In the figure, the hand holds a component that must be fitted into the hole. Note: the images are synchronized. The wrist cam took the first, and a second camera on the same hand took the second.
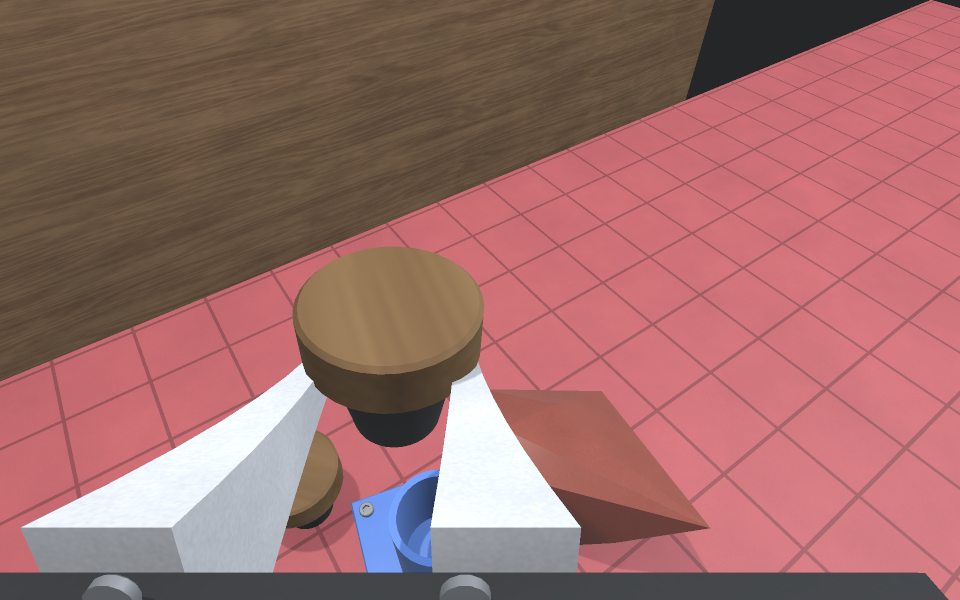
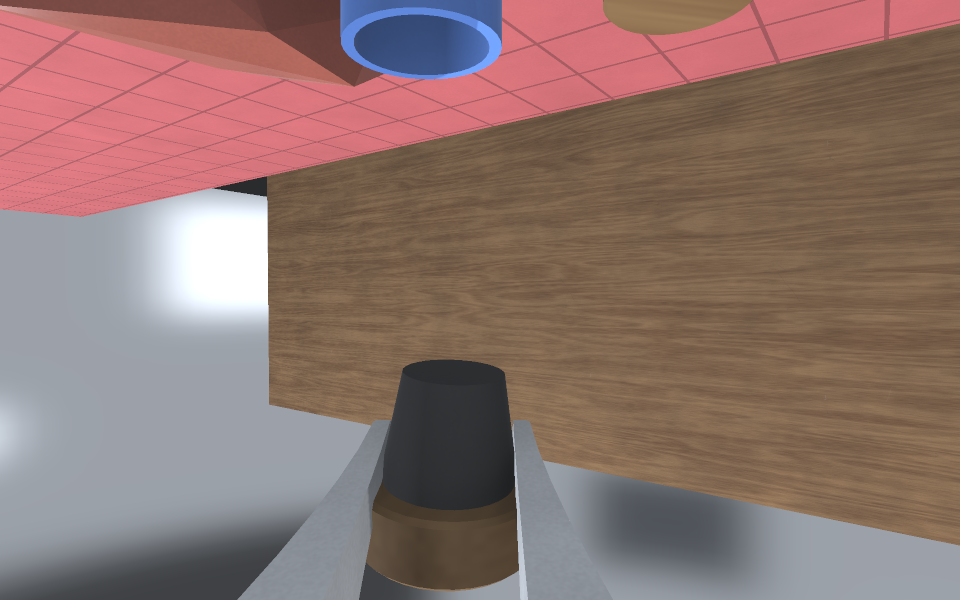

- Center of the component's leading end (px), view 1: [397, 410]
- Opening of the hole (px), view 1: [437, 515]
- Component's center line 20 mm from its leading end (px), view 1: [393, 353]
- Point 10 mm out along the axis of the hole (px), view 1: [435, 502]
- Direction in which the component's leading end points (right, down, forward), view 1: [-0.06, 0.75, 0.66]
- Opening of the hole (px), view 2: [422, 48]
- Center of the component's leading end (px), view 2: [453, 371]
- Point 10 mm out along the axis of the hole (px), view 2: [422, 98]
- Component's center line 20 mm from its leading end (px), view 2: [449, 465]
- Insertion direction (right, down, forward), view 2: [0.00, -1.00, -0.02]
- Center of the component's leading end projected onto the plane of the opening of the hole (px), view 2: [452, 47]
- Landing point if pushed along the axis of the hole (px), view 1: [418, 516]
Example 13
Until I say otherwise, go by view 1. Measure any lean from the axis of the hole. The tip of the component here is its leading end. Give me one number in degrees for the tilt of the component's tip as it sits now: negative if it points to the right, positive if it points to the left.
+4°
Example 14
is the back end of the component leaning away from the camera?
yes
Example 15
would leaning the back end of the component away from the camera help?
no
